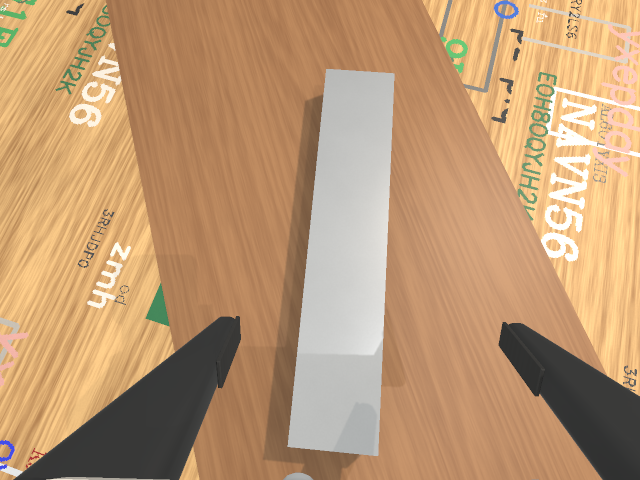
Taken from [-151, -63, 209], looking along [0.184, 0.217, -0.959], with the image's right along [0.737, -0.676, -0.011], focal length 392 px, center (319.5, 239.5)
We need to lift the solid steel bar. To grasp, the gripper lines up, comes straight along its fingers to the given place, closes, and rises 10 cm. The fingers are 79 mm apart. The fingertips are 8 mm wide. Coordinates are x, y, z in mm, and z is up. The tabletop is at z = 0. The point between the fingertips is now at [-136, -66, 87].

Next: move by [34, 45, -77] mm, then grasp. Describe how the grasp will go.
It's held firmly, and lifts cleanly.

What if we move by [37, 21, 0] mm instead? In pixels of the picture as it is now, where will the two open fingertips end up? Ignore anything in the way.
[286, 203] and [523, 207]

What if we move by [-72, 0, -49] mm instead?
[124, 463] and [325, 469]

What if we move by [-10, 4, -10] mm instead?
[215, 342] and [457, 348]

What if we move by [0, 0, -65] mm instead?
[269, 337] and [439, 341]
